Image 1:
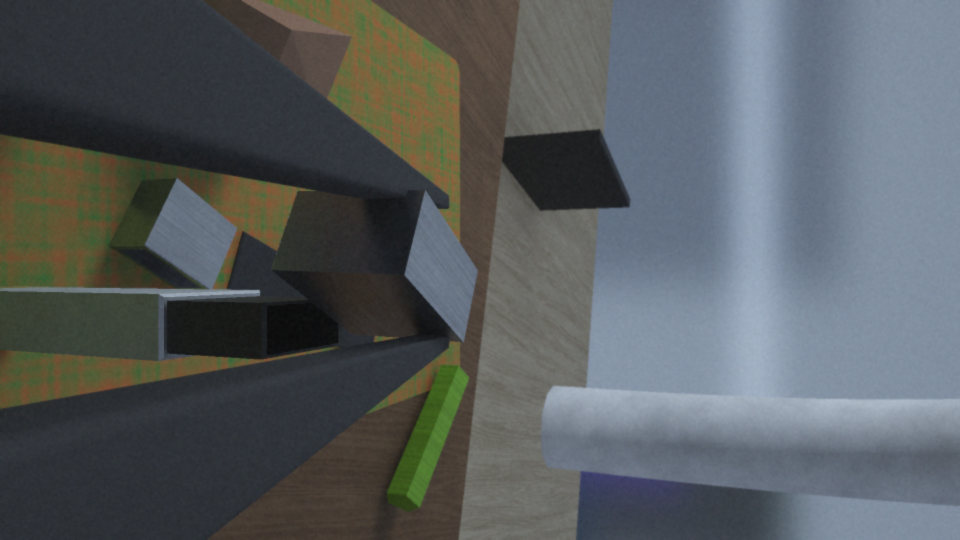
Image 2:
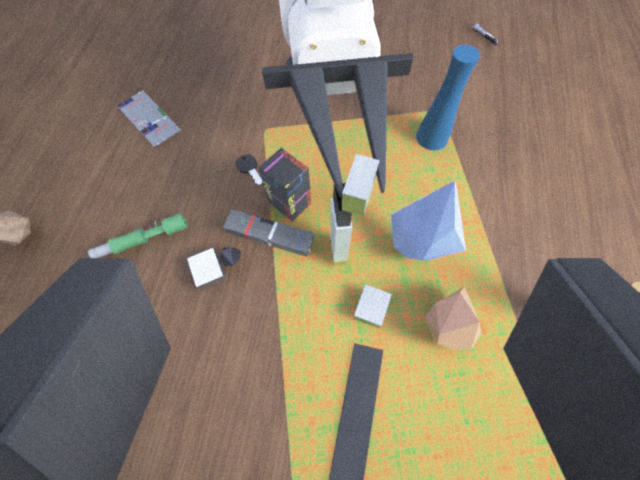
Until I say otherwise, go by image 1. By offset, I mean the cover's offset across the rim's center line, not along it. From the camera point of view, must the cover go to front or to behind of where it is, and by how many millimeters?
To front, 0.9 mm
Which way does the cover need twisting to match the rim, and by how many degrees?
Counterclockwise, 26°
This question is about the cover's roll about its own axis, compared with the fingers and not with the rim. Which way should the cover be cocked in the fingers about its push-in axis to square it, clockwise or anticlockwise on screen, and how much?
anticlockwise, 26°
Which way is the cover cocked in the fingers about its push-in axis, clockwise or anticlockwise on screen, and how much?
clockwise, 26°
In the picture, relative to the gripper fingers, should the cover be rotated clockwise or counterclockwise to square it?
It should be rotated counterclockwise.
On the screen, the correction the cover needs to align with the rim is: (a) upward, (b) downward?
(b) downward
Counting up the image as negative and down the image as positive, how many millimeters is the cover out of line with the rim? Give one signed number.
-10.6 mm
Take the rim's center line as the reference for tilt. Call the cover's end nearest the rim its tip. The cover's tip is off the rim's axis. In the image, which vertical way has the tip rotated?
Up
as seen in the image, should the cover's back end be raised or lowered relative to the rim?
it should be raised.
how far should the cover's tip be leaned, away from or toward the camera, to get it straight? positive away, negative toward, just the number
+3°
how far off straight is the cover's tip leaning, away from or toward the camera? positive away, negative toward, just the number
-3°
